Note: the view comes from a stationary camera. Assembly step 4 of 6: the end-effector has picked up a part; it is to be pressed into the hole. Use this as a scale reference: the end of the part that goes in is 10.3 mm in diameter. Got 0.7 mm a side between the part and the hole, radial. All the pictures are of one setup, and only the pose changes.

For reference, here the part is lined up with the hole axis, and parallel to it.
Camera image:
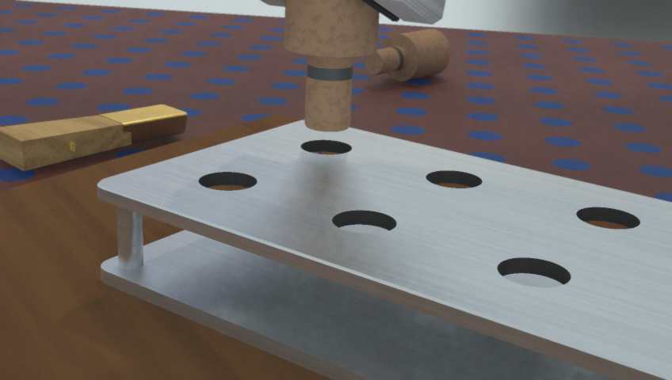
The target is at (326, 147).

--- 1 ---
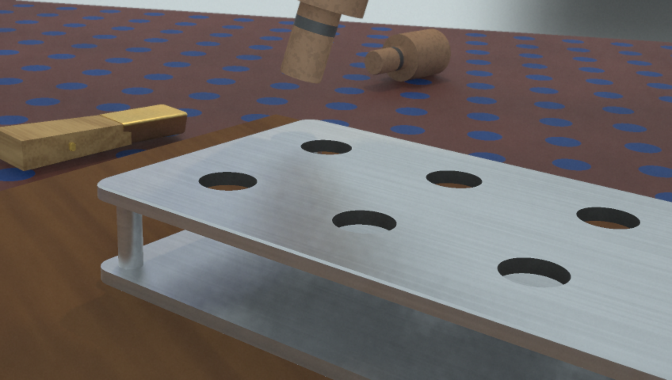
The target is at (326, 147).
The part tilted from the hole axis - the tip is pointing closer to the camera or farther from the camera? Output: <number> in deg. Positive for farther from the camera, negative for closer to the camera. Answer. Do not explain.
-4
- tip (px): (300, 76)
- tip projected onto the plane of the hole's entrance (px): (298, 125)
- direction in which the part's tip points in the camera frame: [-0.29, 0.92, 0.25]
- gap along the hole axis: 12.3 mm

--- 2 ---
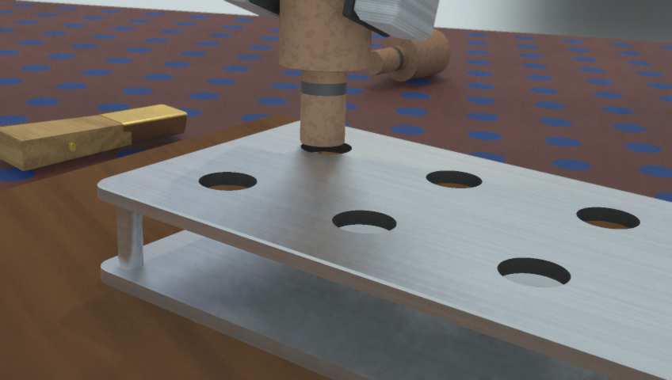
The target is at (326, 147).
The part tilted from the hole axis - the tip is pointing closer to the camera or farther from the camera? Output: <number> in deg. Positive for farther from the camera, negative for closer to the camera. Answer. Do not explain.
-4
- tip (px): (322, 142)
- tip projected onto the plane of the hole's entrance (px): (322, 145)
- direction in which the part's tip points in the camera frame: [-0.03, 0.96, 0.26]
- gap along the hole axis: 0.8 mm
